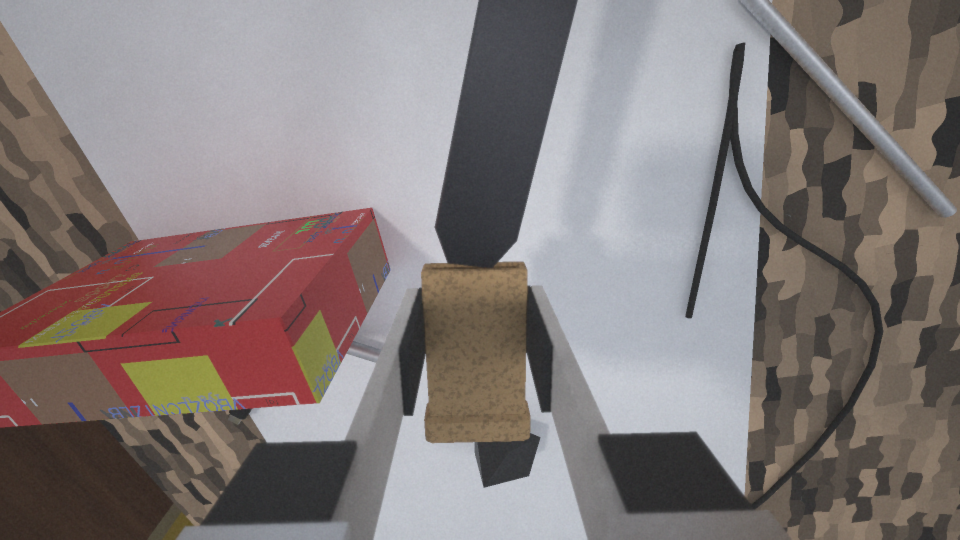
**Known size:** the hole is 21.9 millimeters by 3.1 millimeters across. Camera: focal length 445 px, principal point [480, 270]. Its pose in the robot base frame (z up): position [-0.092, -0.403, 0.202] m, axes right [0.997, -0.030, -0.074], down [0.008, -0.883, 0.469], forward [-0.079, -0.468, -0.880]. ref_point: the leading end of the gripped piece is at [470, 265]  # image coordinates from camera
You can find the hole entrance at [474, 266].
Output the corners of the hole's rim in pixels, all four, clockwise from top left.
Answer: [432, 265], [516, 263], [517, 267], [431, 269]
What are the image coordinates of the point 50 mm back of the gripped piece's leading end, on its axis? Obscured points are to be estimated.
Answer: [518, 47]
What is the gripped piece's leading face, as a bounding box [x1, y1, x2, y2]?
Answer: [447, 262, 492, 268]
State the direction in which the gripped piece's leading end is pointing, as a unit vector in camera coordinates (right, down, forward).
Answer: [-0.22, 0.93, 0.29]
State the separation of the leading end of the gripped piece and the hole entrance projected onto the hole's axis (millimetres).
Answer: 1.5 mm
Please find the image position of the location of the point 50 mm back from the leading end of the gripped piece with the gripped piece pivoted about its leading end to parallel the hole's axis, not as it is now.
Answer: [464, 40]
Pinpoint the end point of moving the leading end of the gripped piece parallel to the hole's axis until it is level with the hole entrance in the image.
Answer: [470, 271]
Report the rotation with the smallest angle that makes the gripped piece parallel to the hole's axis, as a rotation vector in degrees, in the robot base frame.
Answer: [2, 2, 13]
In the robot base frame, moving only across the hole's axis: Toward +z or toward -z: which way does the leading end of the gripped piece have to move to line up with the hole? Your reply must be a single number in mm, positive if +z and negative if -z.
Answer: -3.9
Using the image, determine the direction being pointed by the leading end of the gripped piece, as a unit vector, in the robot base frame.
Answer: [-0.23, -0.95, 0.20]
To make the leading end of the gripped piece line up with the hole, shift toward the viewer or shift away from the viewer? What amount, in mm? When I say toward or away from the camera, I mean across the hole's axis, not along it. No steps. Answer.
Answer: away, 3.9 mm
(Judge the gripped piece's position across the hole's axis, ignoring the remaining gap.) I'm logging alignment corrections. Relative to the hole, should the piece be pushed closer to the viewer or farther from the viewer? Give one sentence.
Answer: It should be pushed farther from the viewer.
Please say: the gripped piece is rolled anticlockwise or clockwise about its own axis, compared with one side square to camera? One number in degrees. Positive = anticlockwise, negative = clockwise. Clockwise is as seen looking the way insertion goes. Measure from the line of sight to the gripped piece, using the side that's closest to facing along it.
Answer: 22
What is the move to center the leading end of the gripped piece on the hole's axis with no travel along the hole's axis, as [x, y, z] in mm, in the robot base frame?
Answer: [0.7, -0.7, -3.9]
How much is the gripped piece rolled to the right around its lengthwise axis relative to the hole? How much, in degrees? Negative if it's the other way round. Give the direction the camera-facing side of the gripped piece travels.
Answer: 18
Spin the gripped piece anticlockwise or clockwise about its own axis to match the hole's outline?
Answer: clockwise
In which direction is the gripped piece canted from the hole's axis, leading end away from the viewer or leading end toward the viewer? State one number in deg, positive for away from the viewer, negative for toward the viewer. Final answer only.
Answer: 0
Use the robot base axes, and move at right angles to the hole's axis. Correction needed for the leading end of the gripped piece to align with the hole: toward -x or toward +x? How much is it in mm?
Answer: +x, 0.7 mm
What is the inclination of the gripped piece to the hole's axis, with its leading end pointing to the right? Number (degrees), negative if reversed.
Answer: -13
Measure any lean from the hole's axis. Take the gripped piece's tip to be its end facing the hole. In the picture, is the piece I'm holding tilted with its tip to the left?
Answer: Yes
